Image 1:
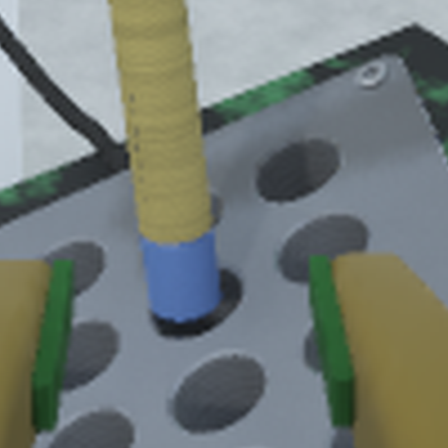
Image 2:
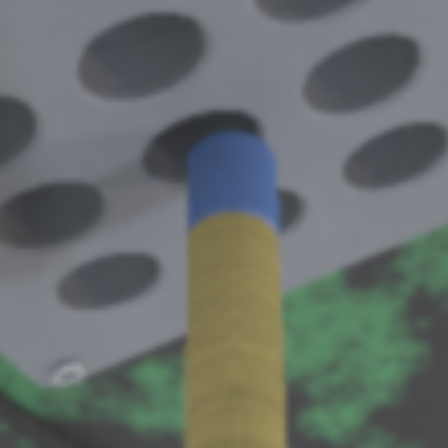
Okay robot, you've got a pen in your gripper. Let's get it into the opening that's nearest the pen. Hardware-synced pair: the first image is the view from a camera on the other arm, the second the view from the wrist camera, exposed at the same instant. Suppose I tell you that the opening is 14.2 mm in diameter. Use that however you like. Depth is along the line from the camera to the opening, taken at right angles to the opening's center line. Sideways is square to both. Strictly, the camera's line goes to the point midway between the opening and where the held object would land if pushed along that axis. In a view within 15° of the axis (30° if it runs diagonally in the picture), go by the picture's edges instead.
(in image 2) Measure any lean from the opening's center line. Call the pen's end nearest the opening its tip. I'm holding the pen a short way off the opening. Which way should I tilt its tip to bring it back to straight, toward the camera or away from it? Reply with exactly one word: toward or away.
toward
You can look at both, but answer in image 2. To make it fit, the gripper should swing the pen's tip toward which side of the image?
Left
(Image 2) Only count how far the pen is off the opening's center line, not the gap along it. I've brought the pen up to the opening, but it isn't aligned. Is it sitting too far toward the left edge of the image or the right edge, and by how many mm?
The right edge, 3 mm
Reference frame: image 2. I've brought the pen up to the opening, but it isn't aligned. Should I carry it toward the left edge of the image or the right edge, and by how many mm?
The left edge, 3 mm
